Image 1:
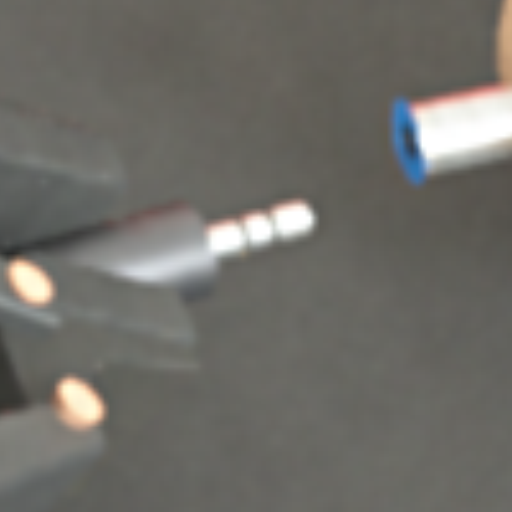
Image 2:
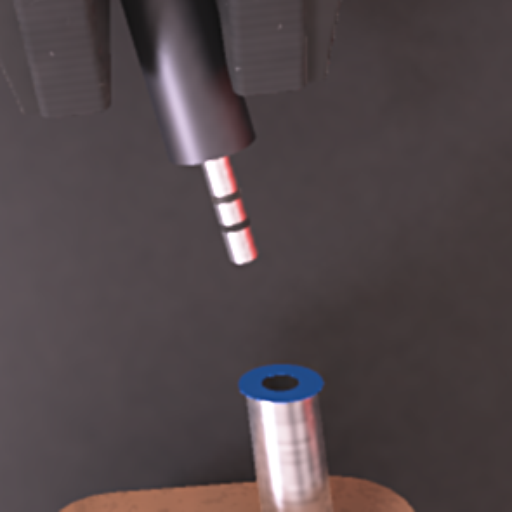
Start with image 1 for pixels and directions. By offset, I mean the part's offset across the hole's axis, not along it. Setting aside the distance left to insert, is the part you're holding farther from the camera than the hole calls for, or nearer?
Farther
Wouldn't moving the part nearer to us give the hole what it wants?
Yes
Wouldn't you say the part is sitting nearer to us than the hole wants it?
No
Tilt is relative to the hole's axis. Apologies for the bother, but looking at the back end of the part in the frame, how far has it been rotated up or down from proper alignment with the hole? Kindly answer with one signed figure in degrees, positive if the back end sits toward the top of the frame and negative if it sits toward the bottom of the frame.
-3°
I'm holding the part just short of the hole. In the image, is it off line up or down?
down
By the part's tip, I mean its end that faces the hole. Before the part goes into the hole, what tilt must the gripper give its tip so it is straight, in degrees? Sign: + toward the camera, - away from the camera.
+12°
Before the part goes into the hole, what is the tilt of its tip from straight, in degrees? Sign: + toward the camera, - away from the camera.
-12°
